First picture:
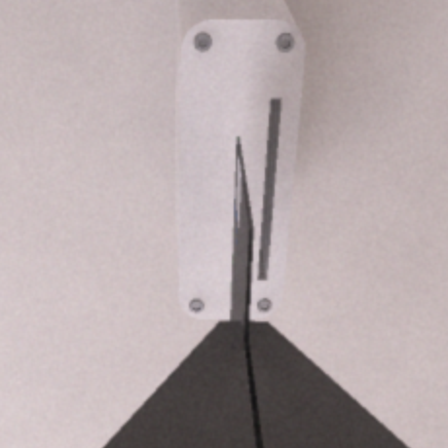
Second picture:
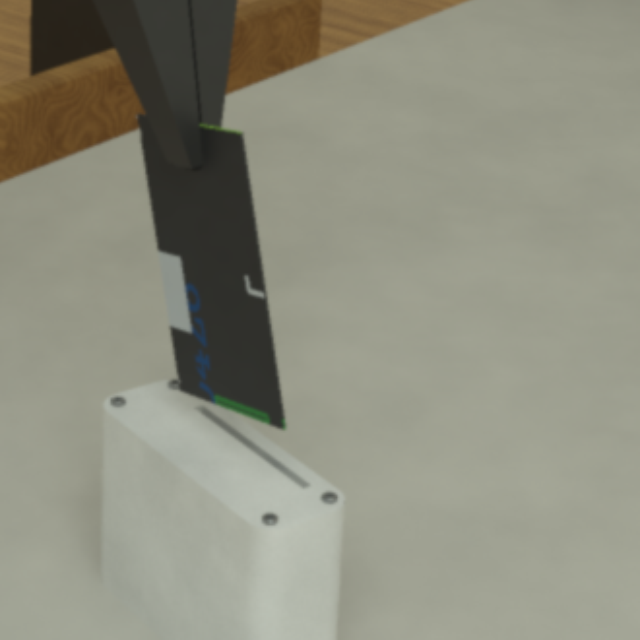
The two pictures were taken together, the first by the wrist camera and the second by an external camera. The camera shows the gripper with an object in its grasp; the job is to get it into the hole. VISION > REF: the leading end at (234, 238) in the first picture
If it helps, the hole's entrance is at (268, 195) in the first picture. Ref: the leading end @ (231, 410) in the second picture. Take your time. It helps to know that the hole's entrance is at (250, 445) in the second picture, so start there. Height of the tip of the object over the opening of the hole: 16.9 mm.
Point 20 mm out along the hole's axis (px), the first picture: (277, 229)
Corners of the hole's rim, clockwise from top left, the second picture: (193, 407), (202, 405), (311, 485), (303, 488)
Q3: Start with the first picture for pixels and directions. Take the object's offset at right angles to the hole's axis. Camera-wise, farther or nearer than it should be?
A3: Farther
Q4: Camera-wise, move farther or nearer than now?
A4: Nearer
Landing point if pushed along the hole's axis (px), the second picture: (229, 461)
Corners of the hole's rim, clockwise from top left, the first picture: (270, 98), (282, 98), (267, 280), (257, 280)
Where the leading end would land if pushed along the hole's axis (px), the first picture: (229, 209)
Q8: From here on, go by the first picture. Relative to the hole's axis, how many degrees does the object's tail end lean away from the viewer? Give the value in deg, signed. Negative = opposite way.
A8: -13.0
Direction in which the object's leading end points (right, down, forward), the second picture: [0.13, 0.98, 0.17]
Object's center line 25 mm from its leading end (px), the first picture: (236, 268)
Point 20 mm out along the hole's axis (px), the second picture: (253, 384)
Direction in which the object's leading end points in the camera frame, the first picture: [0.02, -0.37, 0.93]
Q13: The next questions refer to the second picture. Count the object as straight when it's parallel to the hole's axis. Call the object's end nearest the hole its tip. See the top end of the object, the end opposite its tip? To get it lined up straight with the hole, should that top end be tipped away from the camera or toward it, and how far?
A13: Toward the camera, 7.9 degrees.
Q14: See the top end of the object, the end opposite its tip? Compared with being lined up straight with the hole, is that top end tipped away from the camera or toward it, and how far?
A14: Away from the camera, 7.9 degrees.
